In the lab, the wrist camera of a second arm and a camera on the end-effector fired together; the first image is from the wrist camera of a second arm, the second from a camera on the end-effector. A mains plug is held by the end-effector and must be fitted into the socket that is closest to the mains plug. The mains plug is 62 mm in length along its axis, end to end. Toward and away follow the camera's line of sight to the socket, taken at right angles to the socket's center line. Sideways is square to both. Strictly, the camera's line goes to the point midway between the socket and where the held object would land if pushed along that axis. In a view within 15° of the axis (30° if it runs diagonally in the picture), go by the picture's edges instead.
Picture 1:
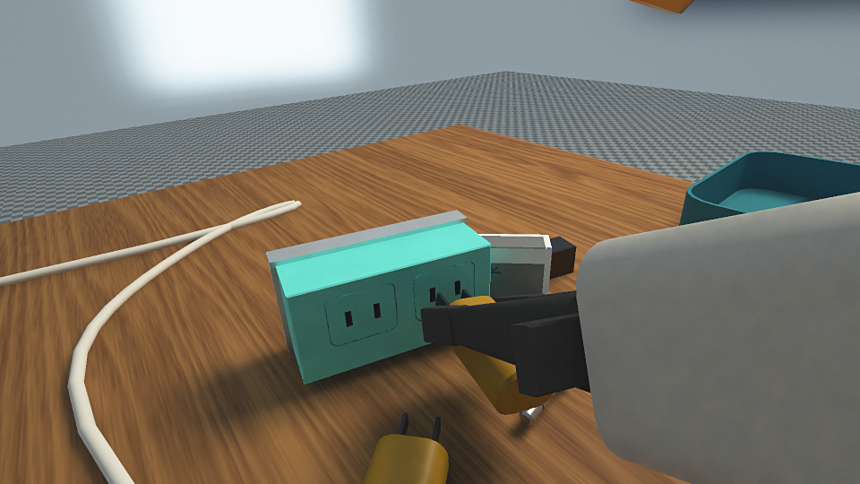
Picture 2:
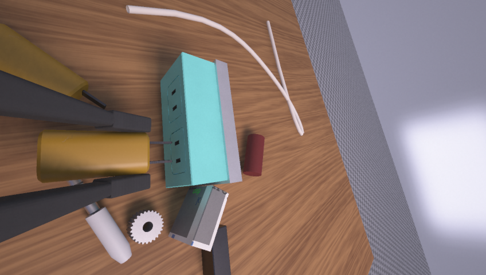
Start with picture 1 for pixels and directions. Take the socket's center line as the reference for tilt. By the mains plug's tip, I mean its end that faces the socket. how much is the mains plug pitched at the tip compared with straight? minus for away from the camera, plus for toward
+3°

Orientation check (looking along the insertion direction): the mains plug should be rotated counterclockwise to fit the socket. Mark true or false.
True

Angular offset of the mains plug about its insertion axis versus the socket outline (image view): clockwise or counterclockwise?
clockwise
